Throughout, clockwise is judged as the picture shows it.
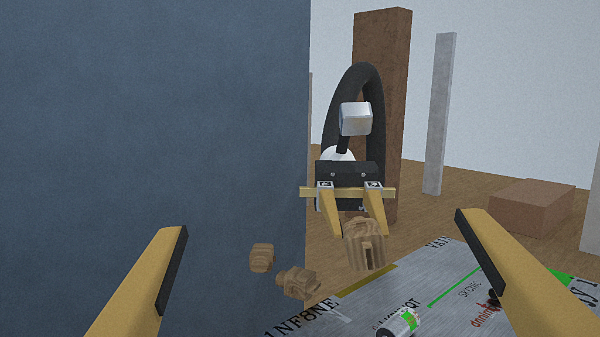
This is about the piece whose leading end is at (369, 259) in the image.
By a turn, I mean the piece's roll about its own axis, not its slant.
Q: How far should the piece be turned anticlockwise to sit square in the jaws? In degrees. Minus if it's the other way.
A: -12
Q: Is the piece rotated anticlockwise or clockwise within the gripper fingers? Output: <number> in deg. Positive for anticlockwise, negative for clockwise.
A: 12
